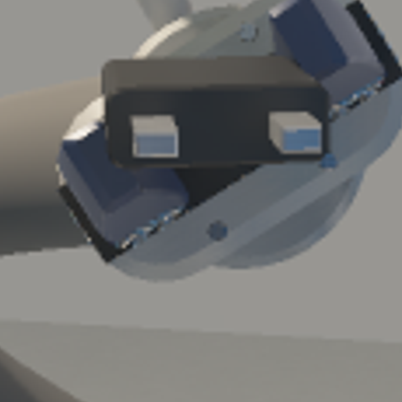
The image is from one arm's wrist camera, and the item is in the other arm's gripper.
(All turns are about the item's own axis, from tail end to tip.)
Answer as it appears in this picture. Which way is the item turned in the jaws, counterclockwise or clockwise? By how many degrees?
31° clockwise
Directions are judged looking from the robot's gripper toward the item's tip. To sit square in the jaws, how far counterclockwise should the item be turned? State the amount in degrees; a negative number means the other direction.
-31
